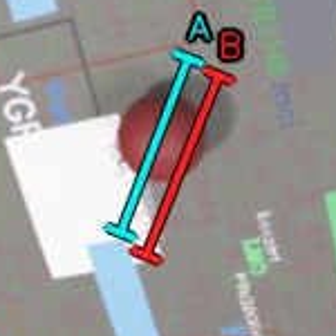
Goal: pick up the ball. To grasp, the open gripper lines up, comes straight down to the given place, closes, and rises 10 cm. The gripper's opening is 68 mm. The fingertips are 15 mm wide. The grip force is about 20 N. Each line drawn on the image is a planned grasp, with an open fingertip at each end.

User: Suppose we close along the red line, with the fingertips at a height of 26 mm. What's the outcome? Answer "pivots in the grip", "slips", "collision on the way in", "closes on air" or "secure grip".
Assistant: slips
